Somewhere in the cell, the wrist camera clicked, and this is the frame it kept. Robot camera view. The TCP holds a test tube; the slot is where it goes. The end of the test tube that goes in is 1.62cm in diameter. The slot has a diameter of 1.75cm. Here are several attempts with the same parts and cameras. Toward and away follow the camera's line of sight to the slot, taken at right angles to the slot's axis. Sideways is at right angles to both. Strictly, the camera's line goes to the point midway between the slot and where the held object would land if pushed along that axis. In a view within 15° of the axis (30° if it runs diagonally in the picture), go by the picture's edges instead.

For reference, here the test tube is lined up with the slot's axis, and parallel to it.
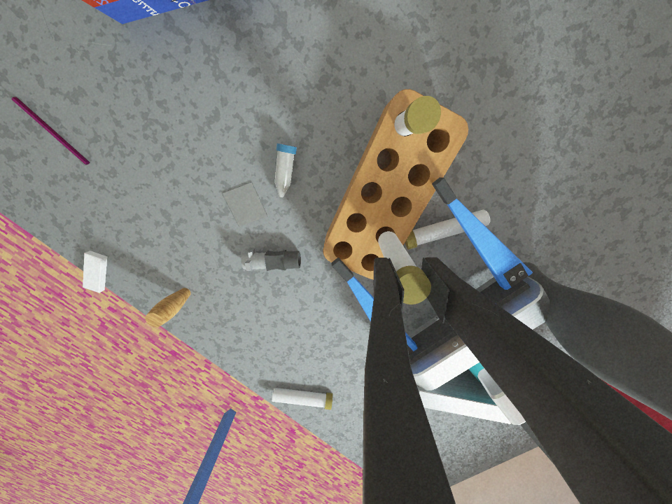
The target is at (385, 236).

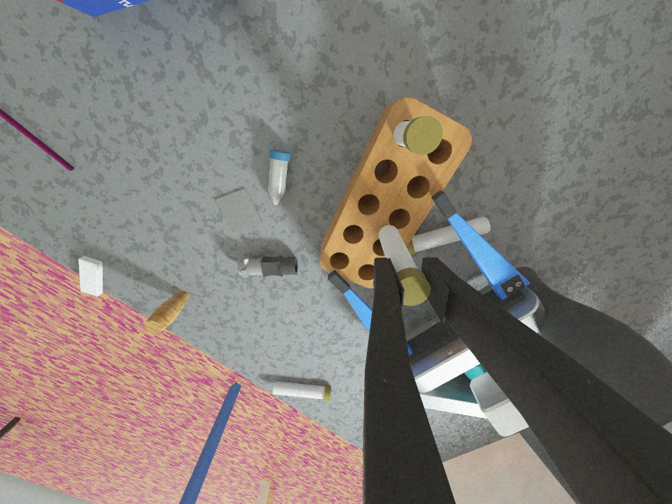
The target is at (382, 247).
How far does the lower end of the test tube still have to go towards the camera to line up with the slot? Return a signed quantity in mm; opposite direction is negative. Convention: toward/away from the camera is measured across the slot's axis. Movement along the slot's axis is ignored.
-11.6
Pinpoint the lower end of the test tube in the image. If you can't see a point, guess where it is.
(388, 233)
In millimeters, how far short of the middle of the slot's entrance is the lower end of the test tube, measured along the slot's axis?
3.2 mm

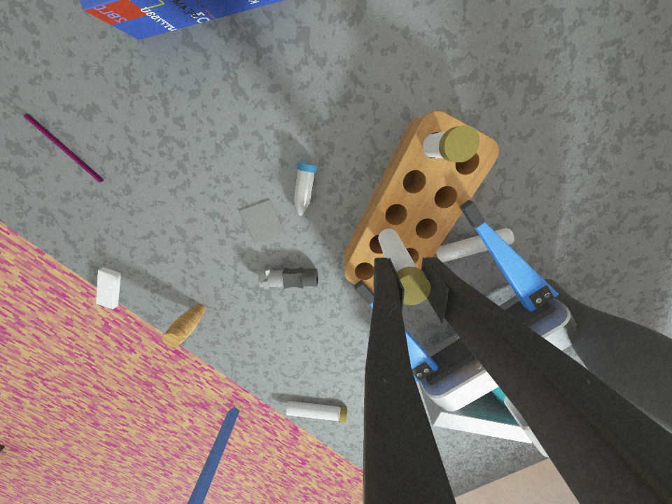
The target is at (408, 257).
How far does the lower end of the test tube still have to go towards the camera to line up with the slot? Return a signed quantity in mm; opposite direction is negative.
-25.7
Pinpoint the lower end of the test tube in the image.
(387, 237)
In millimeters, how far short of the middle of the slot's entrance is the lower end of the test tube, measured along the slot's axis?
0.6 mm

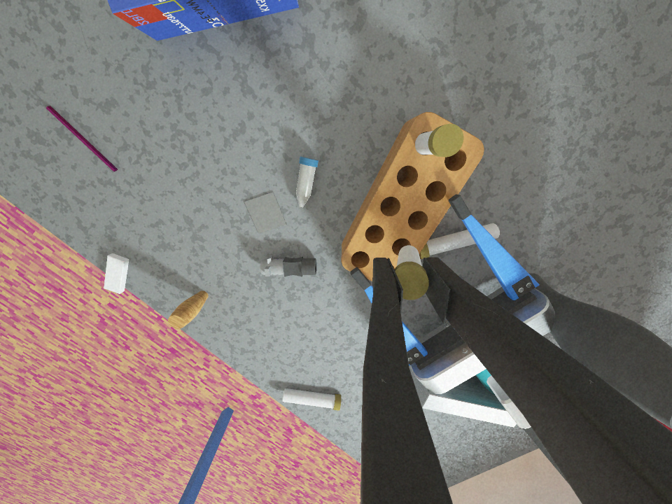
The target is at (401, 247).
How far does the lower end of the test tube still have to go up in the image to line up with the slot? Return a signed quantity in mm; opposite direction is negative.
-1.8
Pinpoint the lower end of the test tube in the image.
(408, 254)
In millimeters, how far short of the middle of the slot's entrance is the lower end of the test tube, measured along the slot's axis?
22.7 mm

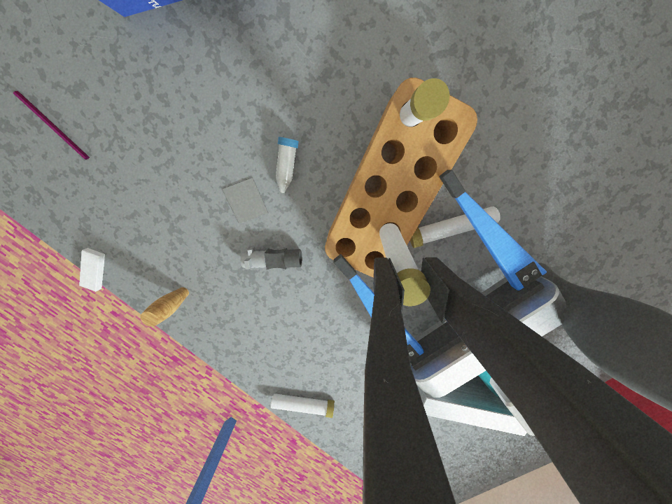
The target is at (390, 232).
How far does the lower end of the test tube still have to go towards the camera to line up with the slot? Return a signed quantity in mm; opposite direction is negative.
-2.1
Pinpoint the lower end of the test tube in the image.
(388, 232)
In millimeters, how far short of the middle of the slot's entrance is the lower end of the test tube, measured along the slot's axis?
Unclear at this size: about 0 to 11 mm. A closer look would help.

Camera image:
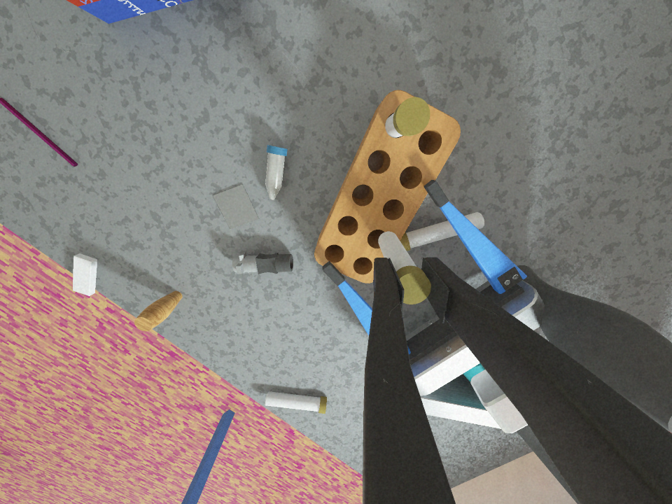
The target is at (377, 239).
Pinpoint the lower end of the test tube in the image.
(387, 240)
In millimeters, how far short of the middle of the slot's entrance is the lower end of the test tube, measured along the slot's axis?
Unclear at this size: about 0 to 14 mm. A closer look would help.

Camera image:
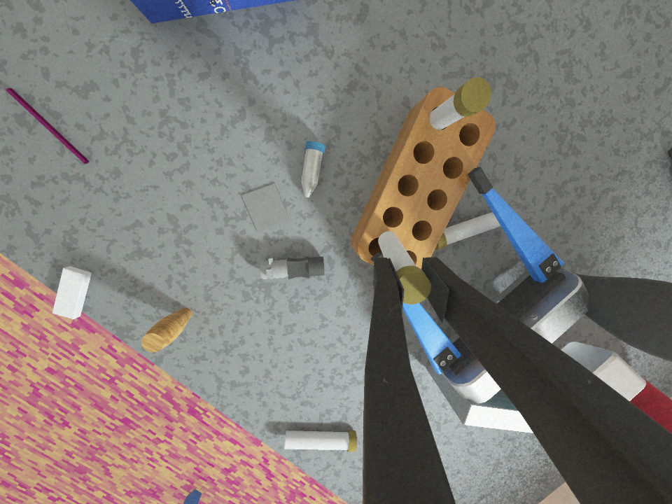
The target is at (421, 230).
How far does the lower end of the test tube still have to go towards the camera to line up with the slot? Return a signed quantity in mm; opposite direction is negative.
-25.7
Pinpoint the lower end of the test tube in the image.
(387, 240)
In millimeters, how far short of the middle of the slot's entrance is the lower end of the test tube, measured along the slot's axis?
2.8 mm

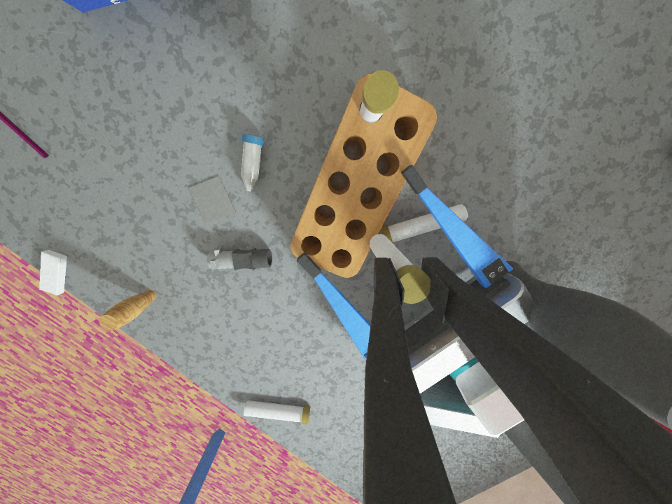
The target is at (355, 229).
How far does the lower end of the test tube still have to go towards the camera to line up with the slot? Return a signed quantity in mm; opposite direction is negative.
17.6
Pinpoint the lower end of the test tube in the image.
(378, 242)
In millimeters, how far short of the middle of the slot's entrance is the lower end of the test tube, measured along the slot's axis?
Unclear from nearly end-on: about 0 to 7 mm. A side view would help.
